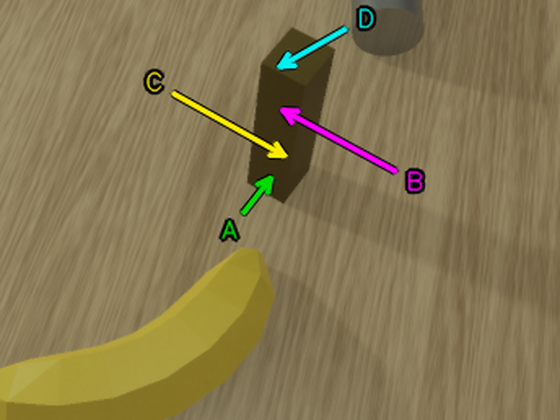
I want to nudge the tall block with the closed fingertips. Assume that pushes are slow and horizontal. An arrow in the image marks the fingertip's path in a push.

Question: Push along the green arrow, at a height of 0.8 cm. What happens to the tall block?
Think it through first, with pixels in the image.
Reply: The push goes from (243, 212) to (270, 178).
In the image, it goes mostly up.
The center of mass is at (287, 121). Projected to the push's height, it's at (279, 166).
The push's line passes through the center of mass.
Pushing up, through the center of mass, slides it with almost no turn.
Answer: It slides along with almost no turn.
